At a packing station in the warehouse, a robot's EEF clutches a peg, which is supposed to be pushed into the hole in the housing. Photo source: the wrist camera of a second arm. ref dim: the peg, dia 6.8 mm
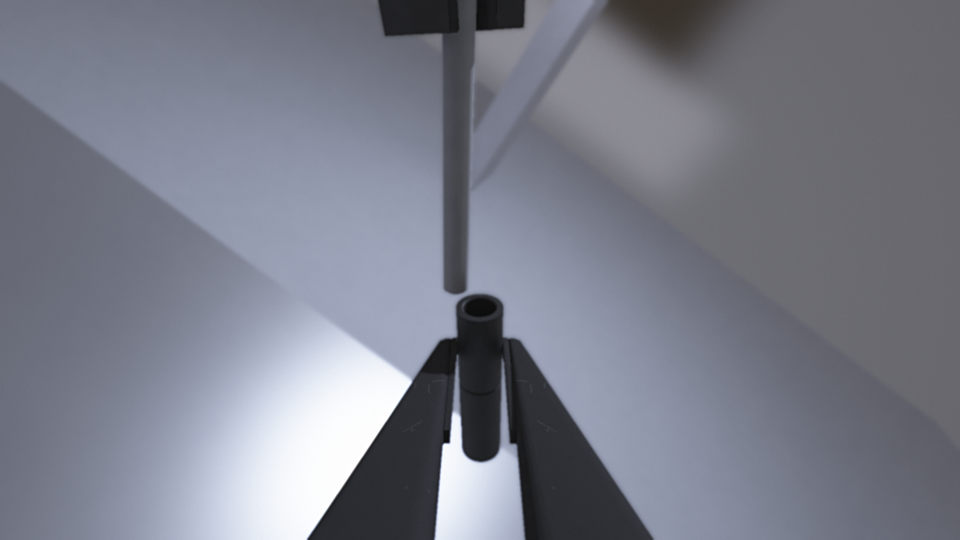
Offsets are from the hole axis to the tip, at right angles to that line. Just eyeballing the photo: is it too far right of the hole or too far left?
It's too far left.
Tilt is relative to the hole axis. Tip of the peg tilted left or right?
Left
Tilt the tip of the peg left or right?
Right
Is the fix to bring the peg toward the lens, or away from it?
Toward the lens, 8 mm.
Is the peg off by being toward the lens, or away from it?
Away from the lens, 8 mm.
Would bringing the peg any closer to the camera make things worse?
No
